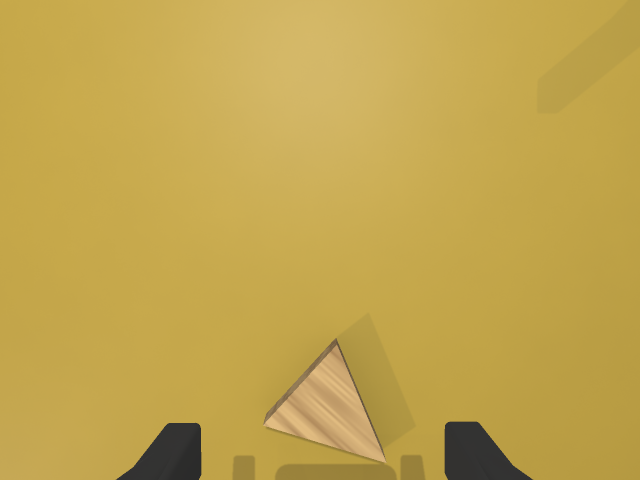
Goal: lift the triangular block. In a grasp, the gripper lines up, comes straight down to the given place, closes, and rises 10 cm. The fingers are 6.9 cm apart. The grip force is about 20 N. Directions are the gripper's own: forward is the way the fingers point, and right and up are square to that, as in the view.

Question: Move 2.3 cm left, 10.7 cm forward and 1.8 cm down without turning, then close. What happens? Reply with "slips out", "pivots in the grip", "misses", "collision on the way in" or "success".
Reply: collision on the way in
